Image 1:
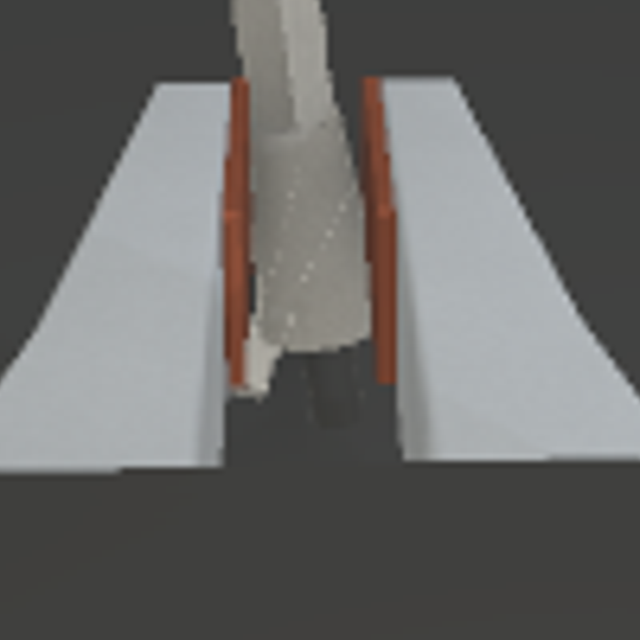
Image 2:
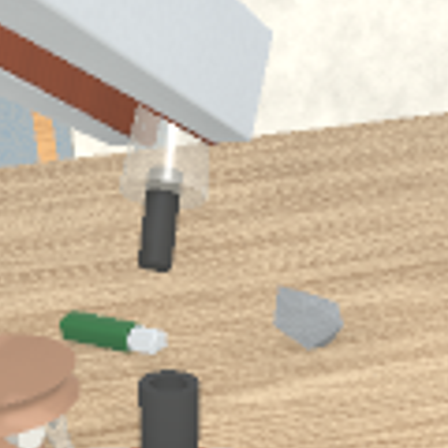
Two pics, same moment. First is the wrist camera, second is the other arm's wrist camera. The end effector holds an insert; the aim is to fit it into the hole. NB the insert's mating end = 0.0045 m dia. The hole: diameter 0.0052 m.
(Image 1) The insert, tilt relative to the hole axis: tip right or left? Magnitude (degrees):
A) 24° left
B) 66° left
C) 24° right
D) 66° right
C

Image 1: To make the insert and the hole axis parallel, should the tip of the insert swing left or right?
Left
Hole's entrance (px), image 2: (169, 382)
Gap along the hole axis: 15.7 mm
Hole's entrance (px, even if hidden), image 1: (331, 505)
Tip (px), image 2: (154, 267)

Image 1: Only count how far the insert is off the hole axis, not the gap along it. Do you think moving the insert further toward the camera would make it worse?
Yes
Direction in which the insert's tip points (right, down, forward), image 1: [0.12, 0.92, 0.37]
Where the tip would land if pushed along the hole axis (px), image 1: (309, 507)
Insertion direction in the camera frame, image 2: [-0.01, 0.85, 0.52]
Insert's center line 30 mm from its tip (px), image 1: (289, 97)
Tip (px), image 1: (338, 417)

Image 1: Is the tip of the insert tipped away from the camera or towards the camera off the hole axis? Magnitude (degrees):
Towards, 25°

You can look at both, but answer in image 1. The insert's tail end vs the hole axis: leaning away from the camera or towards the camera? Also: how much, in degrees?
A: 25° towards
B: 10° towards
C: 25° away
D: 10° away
C
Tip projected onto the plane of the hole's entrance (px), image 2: (155, 379)
